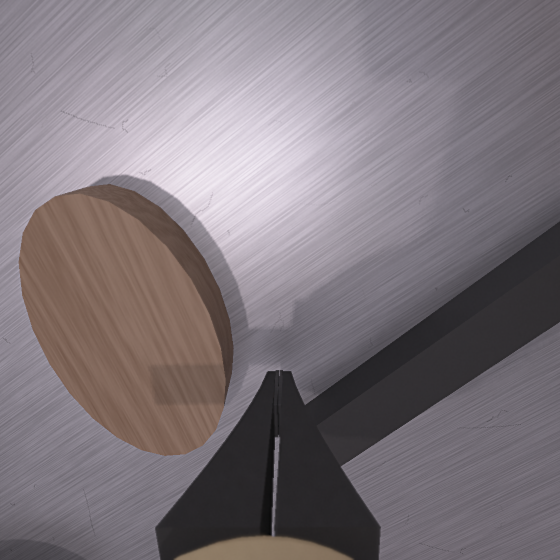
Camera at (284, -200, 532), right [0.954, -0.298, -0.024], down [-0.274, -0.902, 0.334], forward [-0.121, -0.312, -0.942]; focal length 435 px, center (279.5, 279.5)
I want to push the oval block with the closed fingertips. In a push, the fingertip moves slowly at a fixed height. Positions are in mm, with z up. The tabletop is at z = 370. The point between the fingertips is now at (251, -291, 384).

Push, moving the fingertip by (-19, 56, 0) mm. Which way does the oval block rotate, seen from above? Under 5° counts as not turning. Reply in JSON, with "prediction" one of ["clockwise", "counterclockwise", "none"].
{"prediction": "counterclockwise"}

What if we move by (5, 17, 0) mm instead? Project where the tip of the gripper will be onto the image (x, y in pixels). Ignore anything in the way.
(277, 344)

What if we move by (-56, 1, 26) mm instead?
(127, 461)
